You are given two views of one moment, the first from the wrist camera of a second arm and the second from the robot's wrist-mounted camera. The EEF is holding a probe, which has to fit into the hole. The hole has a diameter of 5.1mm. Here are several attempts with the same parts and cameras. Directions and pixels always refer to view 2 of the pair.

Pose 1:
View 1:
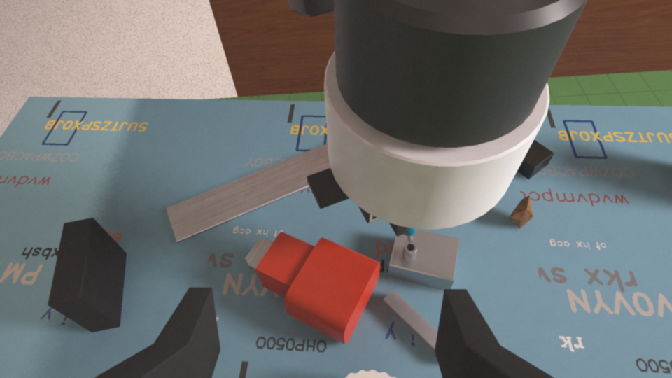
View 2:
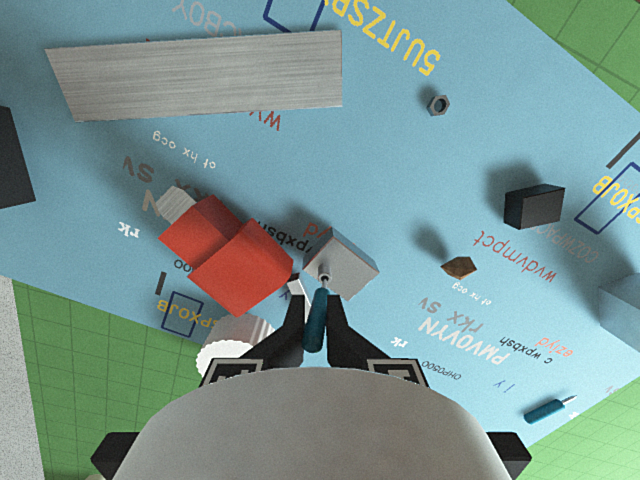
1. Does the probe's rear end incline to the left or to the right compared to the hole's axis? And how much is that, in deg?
Left, 7°

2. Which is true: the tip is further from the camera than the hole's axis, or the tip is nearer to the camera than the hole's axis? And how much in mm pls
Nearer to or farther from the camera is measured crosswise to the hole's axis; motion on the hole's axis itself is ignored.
Nearer, 1.3 mm

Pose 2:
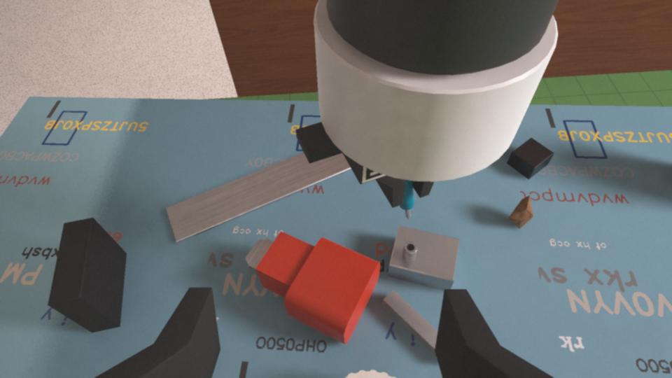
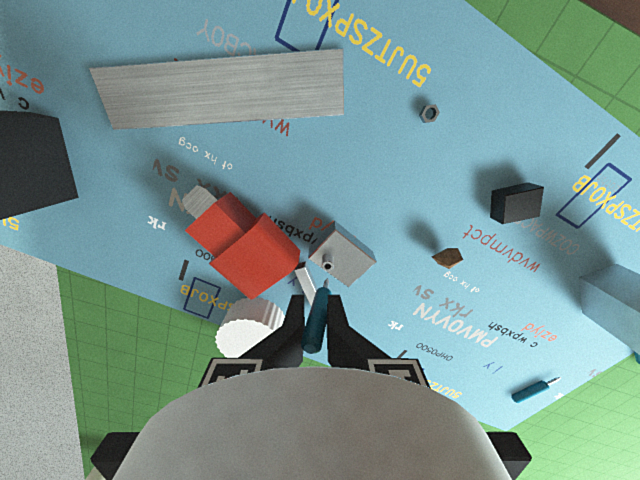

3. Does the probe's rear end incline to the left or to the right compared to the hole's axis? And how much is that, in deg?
Left, 8°

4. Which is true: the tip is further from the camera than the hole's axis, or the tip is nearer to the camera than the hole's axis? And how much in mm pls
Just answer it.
Nearer, 6.7 mm

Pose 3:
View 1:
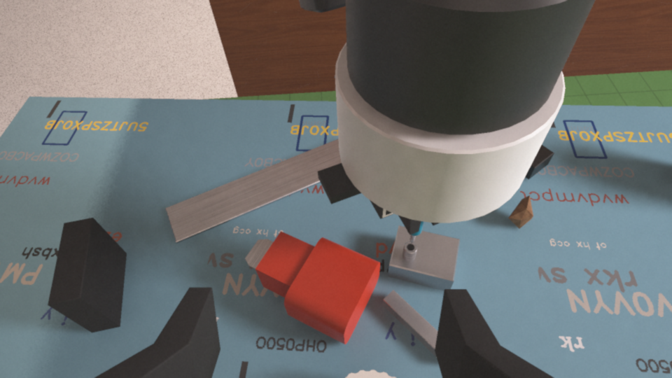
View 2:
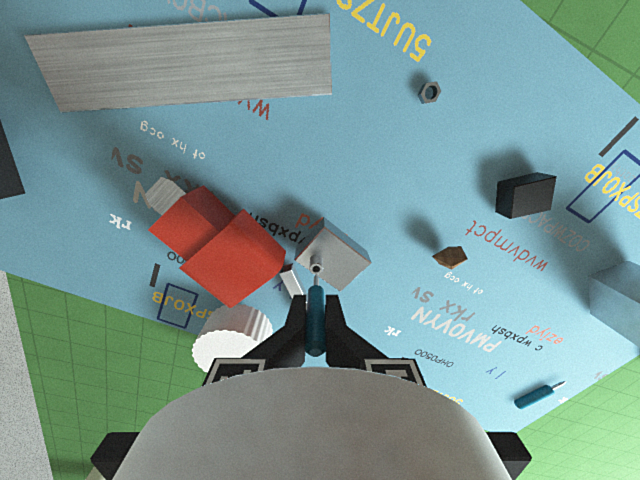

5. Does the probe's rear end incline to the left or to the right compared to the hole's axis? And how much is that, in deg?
0°

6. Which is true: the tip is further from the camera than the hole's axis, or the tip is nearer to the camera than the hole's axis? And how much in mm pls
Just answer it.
0.0 mm
